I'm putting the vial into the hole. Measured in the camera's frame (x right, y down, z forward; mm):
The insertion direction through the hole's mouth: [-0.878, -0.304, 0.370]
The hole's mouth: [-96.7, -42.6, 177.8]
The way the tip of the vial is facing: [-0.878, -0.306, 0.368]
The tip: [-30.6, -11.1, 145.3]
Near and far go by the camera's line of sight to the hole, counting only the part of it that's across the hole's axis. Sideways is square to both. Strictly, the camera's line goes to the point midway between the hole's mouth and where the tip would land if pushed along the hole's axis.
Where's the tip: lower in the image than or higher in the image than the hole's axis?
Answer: Lower
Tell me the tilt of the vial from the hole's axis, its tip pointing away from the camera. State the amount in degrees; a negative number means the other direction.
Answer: 0
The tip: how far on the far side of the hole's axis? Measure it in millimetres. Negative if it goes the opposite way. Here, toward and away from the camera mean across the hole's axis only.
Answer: -3.6
